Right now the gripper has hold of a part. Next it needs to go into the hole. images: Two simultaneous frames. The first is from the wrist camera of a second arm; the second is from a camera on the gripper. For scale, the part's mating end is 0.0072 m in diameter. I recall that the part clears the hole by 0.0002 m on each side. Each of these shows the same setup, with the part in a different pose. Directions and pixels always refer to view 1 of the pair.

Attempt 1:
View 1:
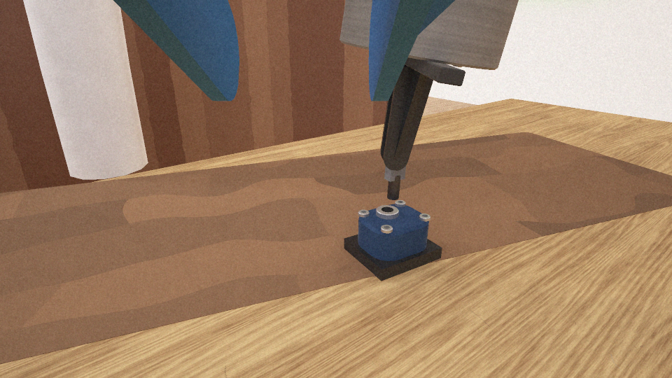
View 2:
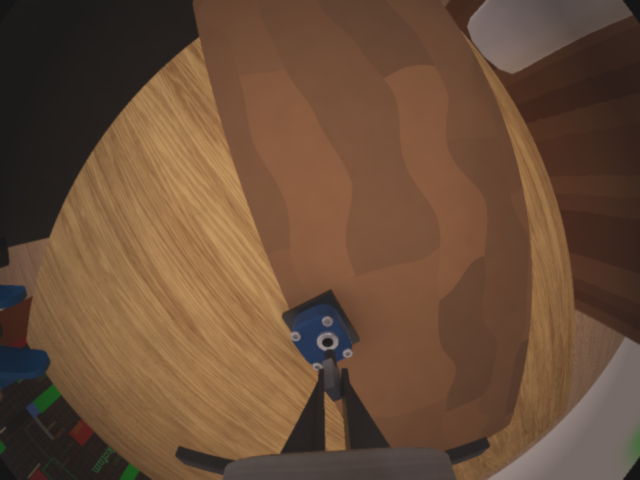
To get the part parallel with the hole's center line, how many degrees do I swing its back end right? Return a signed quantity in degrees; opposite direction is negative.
-1.4

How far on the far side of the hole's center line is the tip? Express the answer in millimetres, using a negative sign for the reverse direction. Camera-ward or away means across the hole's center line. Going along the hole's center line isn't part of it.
+2
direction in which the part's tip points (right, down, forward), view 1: [-0.03, 0.93, 0.37]

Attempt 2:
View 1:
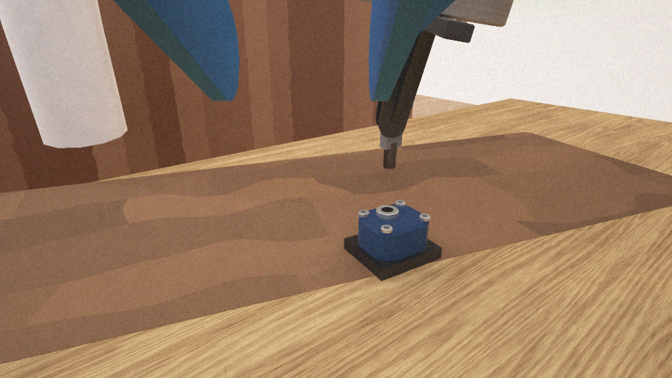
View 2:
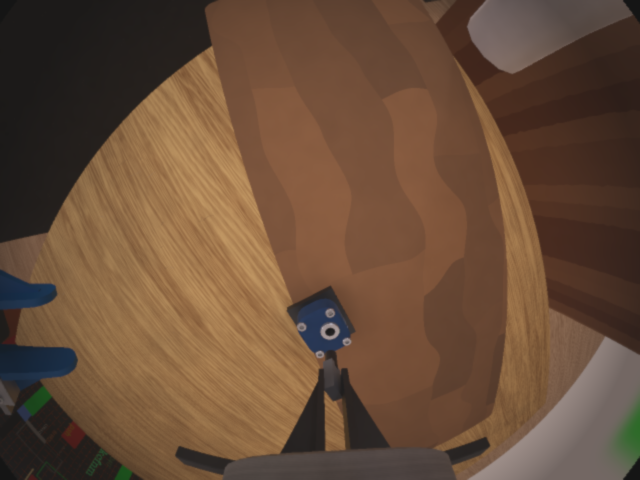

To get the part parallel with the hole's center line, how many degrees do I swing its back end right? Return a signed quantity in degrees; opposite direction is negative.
-0.7

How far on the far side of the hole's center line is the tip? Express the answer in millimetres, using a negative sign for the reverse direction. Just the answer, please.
-3
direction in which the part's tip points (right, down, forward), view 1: [0.00, 0.89, 0.46]

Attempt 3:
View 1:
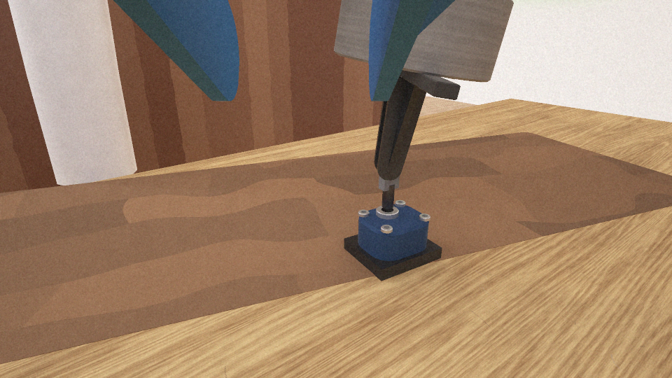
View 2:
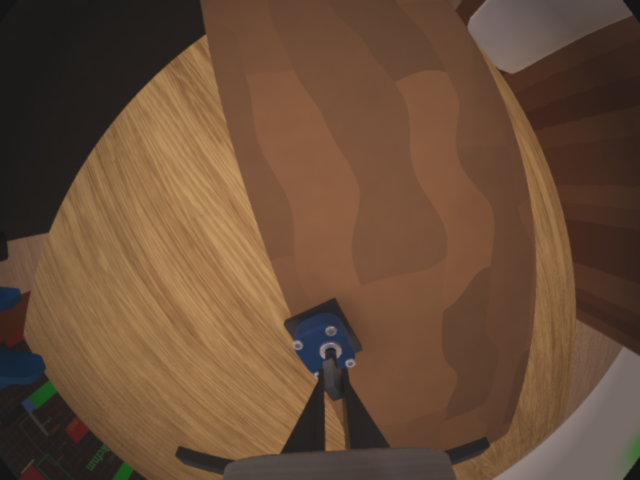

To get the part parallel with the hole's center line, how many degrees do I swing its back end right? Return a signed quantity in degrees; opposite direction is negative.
+0.1

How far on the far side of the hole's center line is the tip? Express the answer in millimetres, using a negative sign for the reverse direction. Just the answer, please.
0
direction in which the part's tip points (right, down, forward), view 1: [0.00, 0.92, 0.39]

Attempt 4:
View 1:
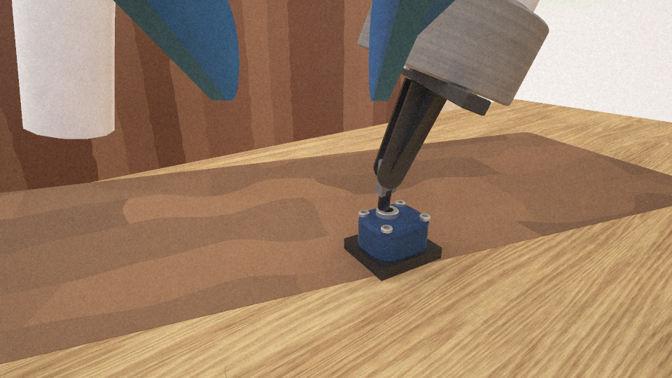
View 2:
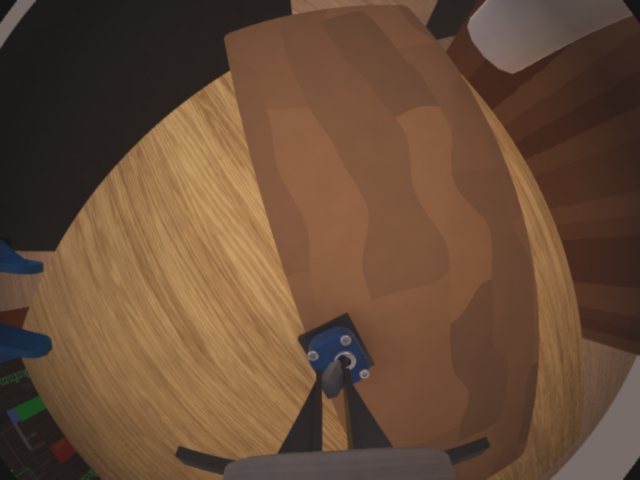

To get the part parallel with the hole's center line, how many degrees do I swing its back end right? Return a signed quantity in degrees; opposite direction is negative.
-3.4

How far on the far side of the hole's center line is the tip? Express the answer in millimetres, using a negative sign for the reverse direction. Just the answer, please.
-2
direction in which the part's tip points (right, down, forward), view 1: [-0.02, 0.77, 0.64]

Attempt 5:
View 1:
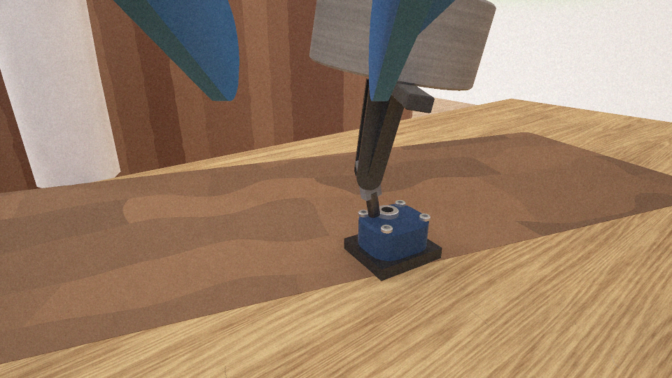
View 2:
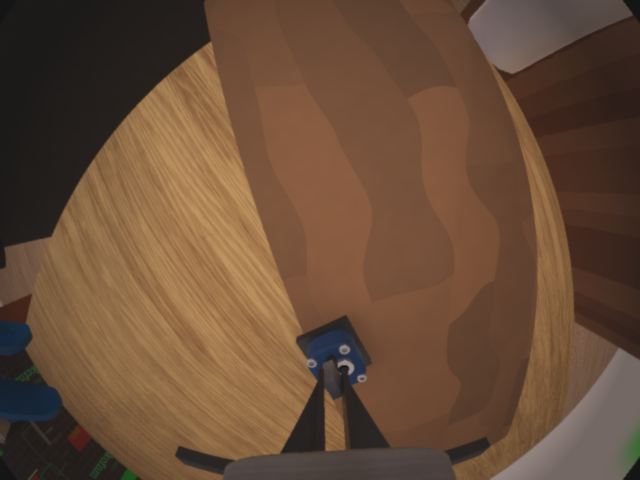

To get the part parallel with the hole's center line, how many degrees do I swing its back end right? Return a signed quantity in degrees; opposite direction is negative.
+9.5

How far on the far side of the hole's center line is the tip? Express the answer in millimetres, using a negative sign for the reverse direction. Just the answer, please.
-10
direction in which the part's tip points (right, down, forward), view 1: [0.17, 0.89, 0.42]

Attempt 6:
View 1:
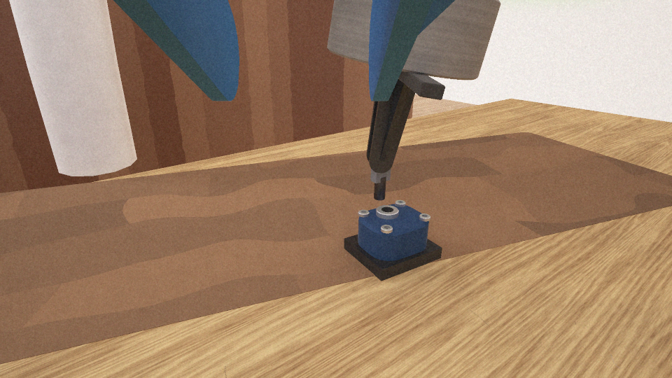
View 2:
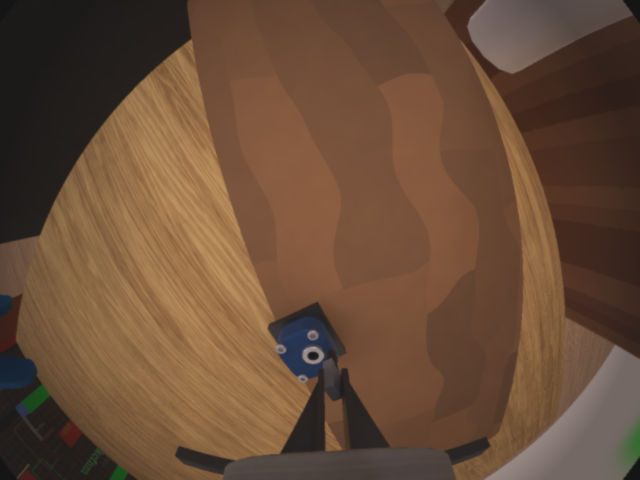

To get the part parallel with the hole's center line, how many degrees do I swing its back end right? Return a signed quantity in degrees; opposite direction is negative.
-0.4

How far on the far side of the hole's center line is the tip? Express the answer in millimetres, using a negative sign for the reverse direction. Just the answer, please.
+10
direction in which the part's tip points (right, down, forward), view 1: [0.00, 0.91, 0.42]
